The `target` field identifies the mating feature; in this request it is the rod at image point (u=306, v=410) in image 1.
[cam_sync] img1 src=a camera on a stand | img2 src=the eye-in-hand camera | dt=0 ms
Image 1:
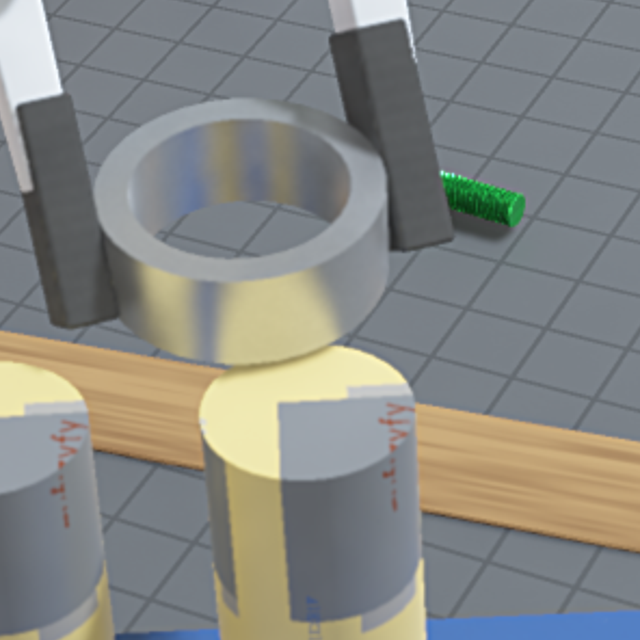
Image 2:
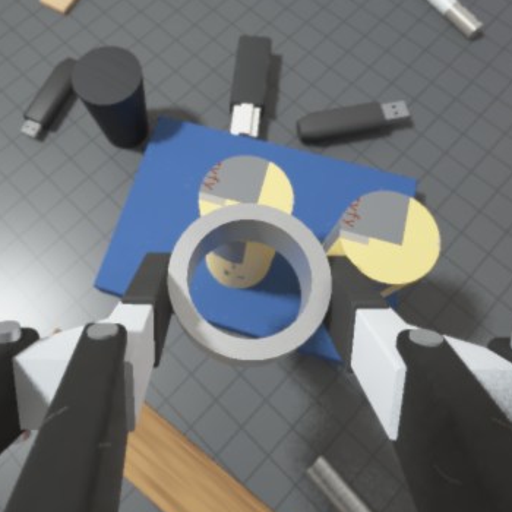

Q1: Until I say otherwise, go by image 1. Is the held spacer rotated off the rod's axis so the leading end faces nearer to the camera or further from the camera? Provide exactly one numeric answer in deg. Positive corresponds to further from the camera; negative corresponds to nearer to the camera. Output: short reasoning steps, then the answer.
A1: If it were straight, the held spacer would be seen about 54° from end-on
It's seen about 50° from end-on
Its top leans 54 - 50 = 4° nearer to the camera, so its leading end points further from the camera
So: 4
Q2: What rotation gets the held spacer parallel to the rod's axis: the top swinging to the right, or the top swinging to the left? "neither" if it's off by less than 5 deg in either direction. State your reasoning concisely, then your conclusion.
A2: Leading end at [244, 269]
10 mm back along its center line: [240, 208]
If it were straight, that would be at [239, 205]
The difference has a component of 0.8 px to the right
At about 8.04 px/mm, that's 0.8 / 8.04 = 0.1 mm
Its top leans asin(0.1 / 10) = 1° that way, so its leading end points to the left
So: neither
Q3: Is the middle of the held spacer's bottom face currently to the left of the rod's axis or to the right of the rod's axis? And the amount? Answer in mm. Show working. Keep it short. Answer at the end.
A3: Leading end at [244, 269], rod at [306, 410]
Gap along the axis ≈ 2.5 mm
Pushed straight on, it lands at [246, 285]
Its miss has a component of 51.2 px to the left
Scale that way ≈ 8.13 px/mm
Offset = 51.2 / 8.13 = 6.3 mm
So: left, 6.3 mm
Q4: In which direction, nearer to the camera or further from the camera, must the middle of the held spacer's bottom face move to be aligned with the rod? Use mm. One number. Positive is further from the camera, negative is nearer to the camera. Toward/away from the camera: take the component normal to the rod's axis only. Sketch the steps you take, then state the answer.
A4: Image 1: leading end at [244, 269], rod at [306, 410]
Image 2: leading end at [245, 292], rod at [245, 197]
Let g be the gap along the axis, d the offset away from image 1's camera, and s the offset to the right in image 1
s ≈ -6.3 mm
In image 1 it looks 18.2 mm out along the axis: 0.78 g + 0.63 d + 0.01 s = 18.2
In image 2 it looks -23.4 mm out along the axis: 0.4 g - 0.91 d + 0.12 s = -23.4
Solving: g = 2.4 mm, d = 26.0 mm
So: -26.0
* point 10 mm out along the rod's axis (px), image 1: [302, 344]
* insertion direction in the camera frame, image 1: [0.12, 0.82, 0.55]
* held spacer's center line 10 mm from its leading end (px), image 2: [248, 280]
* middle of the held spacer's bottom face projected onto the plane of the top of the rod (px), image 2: [245, 294]
